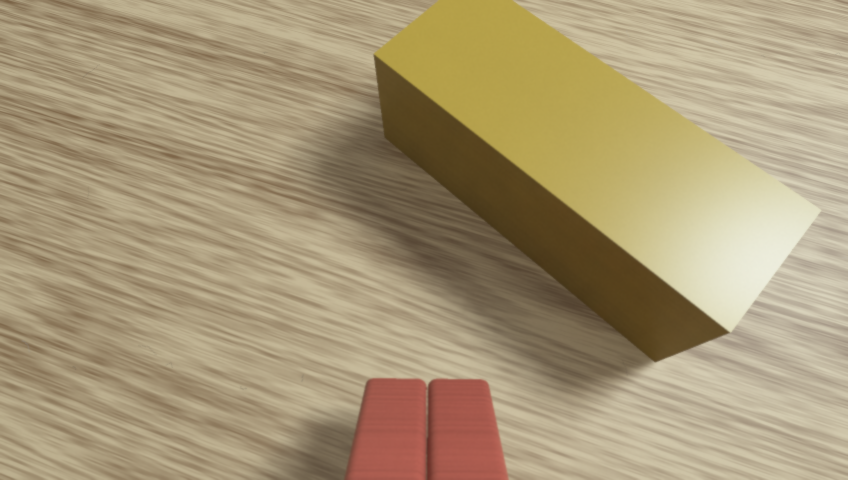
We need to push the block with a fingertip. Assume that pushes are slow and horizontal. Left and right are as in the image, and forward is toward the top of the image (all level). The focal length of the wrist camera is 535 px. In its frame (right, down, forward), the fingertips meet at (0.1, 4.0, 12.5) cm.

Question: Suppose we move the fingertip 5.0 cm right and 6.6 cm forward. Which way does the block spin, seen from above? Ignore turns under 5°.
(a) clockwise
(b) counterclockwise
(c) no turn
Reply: b

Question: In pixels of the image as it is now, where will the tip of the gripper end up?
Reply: (606, 163)
